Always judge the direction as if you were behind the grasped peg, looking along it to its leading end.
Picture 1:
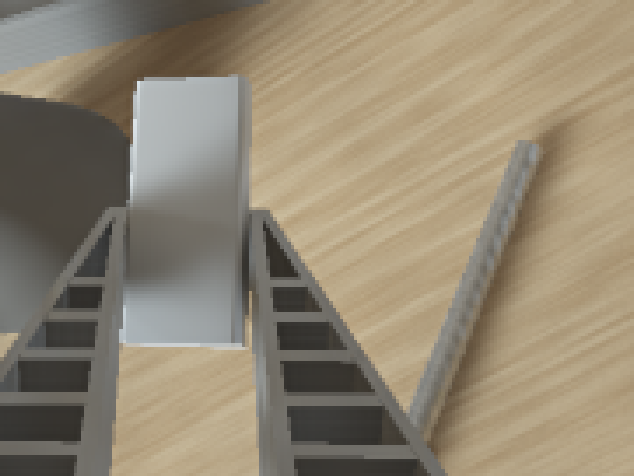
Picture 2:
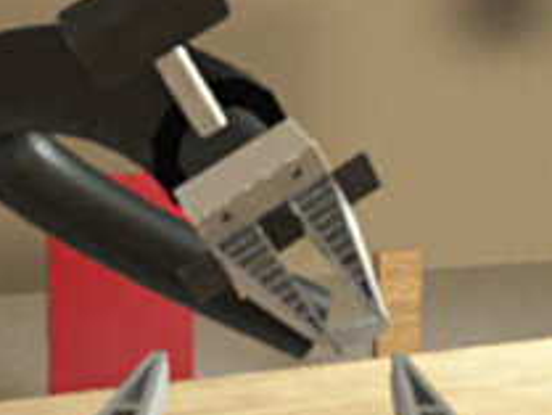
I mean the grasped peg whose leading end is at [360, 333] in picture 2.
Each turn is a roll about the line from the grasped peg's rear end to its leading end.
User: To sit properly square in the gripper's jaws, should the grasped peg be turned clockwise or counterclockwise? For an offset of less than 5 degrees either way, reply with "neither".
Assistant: Clockwise
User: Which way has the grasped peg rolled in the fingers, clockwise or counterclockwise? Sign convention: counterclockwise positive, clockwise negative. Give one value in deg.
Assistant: 15
